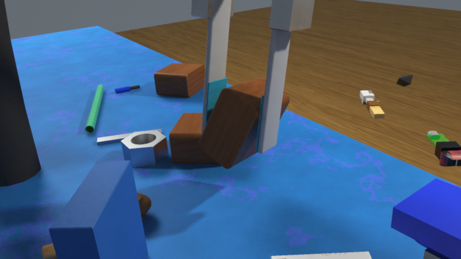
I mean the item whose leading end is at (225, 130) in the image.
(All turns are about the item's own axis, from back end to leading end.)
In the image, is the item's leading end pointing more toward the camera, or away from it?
toward

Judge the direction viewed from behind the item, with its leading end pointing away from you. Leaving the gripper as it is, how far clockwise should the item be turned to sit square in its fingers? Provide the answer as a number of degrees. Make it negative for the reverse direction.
+21

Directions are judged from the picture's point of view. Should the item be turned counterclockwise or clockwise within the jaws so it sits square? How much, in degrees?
21° counterclockwise

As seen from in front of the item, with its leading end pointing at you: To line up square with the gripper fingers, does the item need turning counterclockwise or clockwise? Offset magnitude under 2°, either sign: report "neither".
counterclockwise

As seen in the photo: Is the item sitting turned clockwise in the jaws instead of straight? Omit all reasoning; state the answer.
yes
